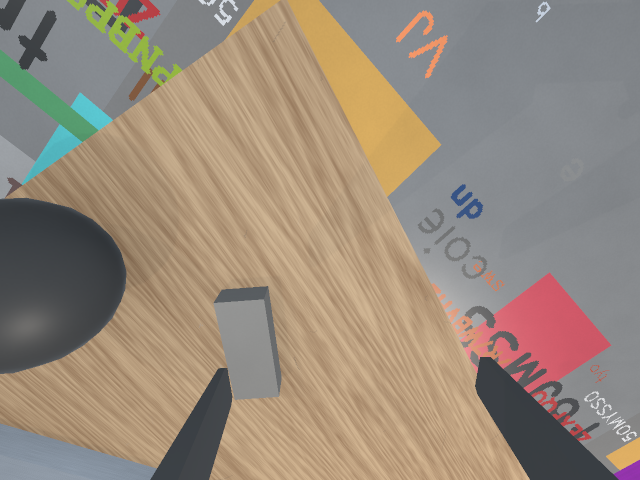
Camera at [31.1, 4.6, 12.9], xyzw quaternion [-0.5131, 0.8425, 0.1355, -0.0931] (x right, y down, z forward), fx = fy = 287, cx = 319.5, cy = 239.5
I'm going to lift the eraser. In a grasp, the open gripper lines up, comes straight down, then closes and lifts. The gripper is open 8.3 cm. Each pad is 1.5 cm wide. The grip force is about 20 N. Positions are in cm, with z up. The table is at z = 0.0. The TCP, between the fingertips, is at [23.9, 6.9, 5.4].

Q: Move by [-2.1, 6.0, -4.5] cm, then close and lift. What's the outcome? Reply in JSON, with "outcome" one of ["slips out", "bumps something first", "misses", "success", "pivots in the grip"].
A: {"outcome": "success"}

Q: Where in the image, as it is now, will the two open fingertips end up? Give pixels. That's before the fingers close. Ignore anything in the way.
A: [179, 384] and [335, 378]

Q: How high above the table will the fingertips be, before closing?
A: 0.9 cm
